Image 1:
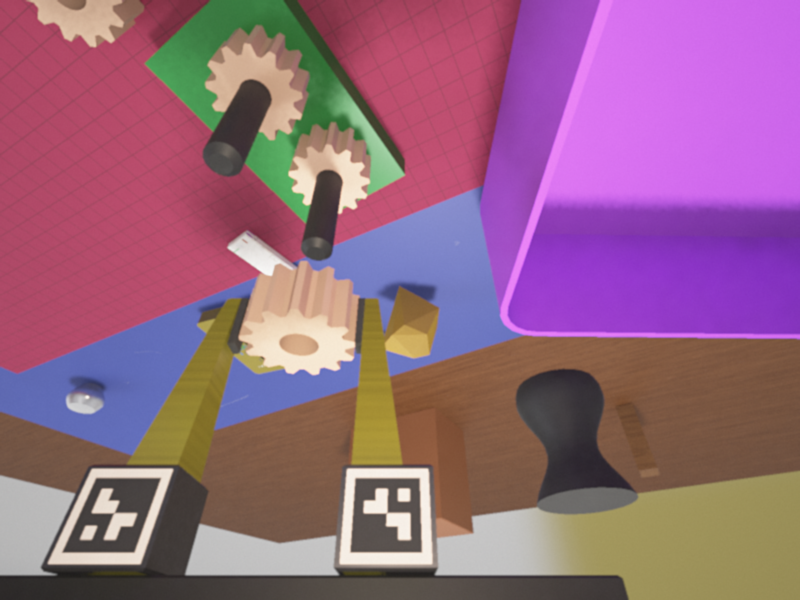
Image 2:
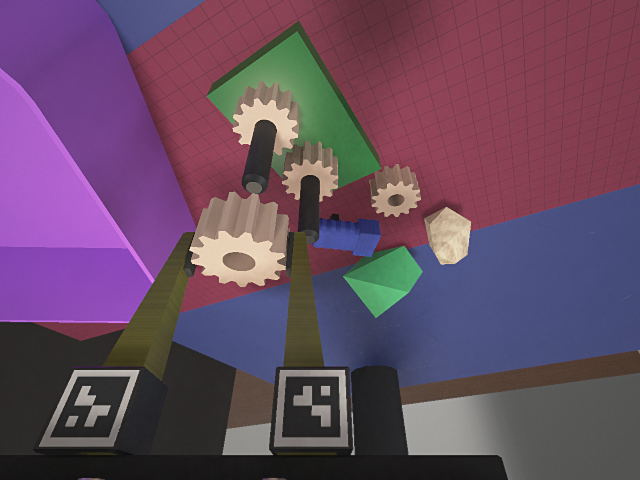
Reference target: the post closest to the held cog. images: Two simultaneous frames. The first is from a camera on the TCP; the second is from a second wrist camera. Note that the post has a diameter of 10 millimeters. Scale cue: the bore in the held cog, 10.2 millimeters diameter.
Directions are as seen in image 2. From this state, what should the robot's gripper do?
It's lined up and straight, so guide it straight on.
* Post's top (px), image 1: [315, 253]
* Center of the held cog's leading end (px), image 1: [307, 298]
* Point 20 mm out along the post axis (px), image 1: [306, 303]
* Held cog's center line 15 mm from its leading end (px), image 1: [299, 342]
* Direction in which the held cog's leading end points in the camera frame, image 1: [-0.01, -0.76, 0.65]
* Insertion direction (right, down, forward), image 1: [0.00, -0.76, 0.65]
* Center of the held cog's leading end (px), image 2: [246, 223]
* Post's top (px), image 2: [254, 187]
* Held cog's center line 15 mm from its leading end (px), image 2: [239, 259]
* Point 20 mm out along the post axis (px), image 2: [246, 227]
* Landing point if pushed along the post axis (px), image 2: [254, 187]
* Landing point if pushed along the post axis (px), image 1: [315, 253]
